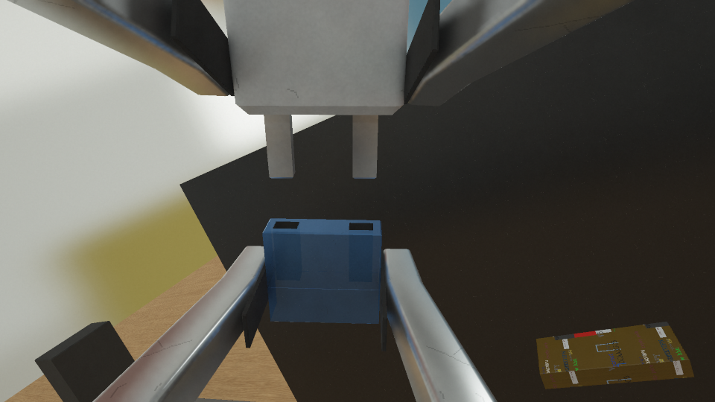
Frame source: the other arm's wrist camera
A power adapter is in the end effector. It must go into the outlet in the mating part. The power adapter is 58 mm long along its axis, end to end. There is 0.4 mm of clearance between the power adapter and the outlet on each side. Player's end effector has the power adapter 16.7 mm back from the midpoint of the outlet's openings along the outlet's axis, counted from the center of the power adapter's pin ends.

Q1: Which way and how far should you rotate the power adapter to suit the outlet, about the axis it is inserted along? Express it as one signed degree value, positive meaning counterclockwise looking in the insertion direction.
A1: -2.1°

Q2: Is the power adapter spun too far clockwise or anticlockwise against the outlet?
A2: anticlockwise

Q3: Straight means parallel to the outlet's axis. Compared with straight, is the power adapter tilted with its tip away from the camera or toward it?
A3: It's tilted with its tip away from the camera.

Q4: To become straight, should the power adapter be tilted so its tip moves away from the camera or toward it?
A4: It should be tilted so its tip moves toward the camera.

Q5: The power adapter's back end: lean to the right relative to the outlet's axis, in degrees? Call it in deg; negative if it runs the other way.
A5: -0.3

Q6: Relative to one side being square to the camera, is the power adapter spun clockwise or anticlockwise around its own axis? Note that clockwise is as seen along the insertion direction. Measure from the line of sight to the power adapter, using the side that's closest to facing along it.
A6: Clockwise

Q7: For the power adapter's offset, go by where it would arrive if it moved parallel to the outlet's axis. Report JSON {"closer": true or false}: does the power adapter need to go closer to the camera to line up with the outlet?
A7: {"closer": false}

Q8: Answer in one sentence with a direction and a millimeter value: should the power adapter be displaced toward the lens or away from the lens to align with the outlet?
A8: It should be displaced 4.0 mm away from the lens.
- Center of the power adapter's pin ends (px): (323, 176)
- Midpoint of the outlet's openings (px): (323, 225)
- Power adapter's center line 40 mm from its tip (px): (318, 12)
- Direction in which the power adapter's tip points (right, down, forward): [-0.01, 0.91, 0.42]
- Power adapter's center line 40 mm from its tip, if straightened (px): (319, 12)
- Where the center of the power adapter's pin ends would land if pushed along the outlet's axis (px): (324, 231)
